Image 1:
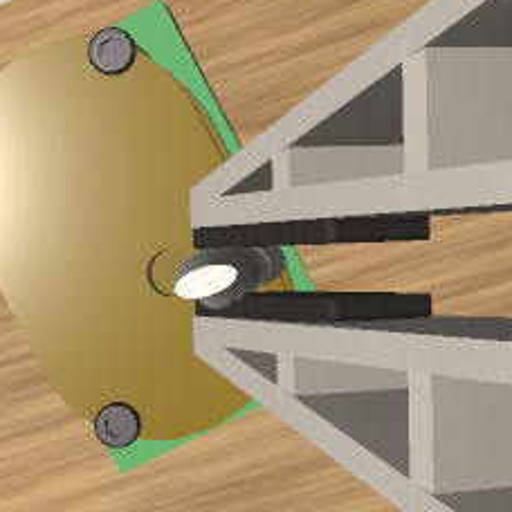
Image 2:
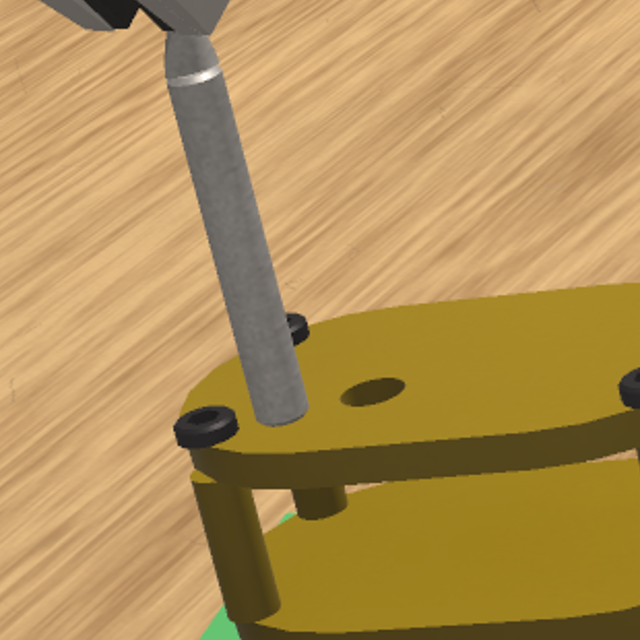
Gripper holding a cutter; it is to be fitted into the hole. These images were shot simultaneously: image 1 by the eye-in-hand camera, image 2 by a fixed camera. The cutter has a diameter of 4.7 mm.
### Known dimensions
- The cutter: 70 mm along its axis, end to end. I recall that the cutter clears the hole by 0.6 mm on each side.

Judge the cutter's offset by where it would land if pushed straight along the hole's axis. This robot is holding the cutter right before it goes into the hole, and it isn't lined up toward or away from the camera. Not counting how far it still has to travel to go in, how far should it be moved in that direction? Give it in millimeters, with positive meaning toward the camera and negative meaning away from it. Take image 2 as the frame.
-8.2 mm
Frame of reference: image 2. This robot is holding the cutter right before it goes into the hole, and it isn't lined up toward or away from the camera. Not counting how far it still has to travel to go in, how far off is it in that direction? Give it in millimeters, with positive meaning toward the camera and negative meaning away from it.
+8.2 mm
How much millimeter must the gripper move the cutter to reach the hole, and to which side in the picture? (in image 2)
8.0 mm to the right
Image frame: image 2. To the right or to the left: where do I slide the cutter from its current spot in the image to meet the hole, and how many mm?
To the right, 8.0 mm
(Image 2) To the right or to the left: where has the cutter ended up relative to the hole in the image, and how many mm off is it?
To the left, 8.0 mm
